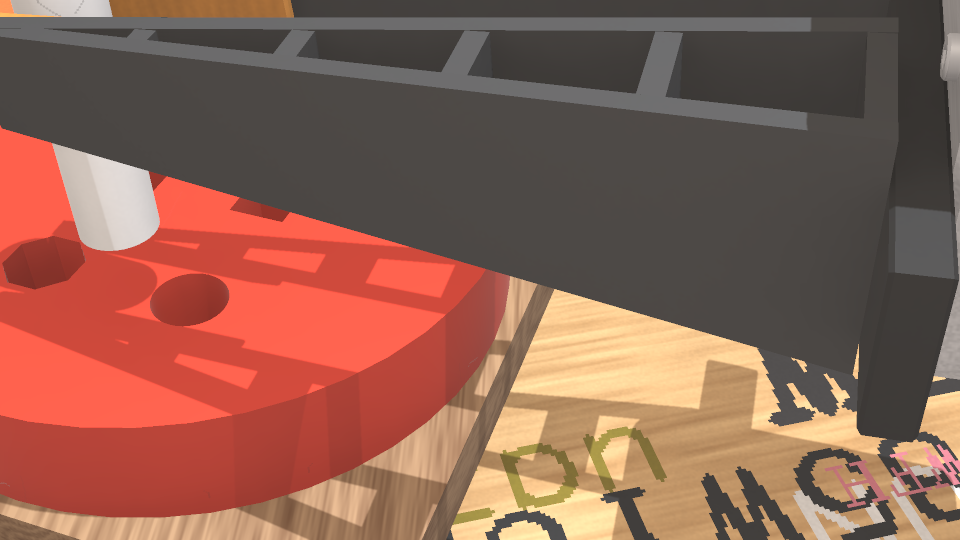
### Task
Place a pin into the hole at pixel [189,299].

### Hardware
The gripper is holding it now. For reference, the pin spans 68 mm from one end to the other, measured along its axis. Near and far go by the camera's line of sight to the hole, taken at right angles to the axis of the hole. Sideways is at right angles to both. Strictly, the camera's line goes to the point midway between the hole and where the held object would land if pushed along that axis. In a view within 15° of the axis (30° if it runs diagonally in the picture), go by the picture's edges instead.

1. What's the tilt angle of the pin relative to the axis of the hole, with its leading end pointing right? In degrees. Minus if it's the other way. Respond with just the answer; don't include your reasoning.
0

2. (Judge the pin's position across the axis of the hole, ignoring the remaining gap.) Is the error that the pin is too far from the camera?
Yes

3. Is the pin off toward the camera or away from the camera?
away from the camera

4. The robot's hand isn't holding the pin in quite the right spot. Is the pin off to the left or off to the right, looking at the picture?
It's off to the left.

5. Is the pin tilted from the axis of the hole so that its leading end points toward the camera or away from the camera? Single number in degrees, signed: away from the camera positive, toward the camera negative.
-3

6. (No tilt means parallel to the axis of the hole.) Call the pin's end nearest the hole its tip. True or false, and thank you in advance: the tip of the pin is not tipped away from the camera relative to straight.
True
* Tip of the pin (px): (119, 226)
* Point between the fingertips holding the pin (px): (30, 37)
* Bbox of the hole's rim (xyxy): [150, 273, 229, 326]
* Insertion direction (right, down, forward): [-0.01, 0.75, 0.66]

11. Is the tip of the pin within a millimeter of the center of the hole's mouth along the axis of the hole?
No
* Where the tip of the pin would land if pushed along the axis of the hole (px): (134, 287)
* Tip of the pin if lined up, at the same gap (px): (176, 237)
